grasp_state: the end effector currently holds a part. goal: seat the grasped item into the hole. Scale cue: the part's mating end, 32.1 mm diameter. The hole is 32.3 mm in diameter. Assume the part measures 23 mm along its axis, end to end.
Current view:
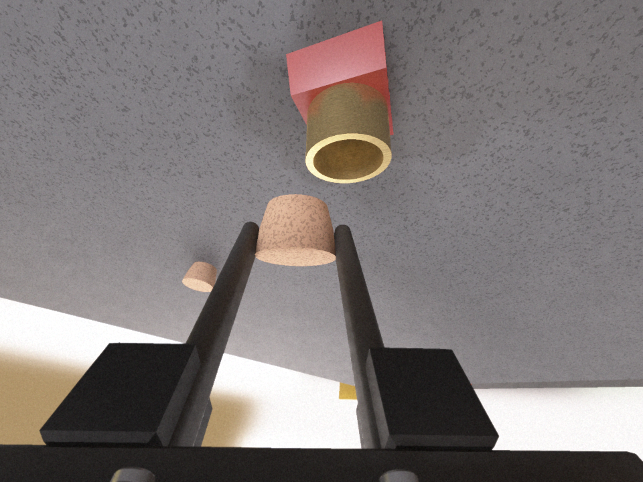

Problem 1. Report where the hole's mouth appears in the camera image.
(347, 162)
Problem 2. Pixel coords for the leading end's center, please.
(297, 208)
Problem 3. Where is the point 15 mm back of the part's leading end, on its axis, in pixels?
(296, 240)
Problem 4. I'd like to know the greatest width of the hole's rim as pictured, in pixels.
70 px
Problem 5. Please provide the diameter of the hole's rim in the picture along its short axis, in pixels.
40 px
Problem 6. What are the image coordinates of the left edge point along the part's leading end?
(268, 207)
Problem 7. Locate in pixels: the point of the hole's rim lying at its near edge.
(351, 139)
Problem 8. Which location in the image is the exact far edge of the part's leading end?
(300, 219)
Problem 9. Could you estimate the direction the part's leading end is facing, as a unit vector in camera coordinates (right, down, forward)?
[0.02, -0.96, 0.29]
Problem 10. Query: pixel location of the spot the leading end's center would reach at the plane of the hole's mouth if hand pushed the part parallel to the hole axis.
(299, 163)
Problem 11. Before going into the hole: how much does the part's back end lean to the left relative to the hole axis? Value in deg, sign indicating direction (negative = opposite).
0.0
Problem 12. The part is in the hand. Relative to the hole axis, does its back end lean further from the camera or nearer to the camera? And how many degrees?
0.0°
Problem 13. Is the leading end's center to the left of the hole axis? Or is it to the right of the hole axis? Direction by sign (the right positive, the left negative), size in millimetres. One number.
-23
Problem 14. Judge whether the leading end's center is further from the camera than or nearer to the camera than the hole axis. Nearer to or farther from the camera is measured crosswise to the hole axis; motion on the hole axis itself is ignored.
further
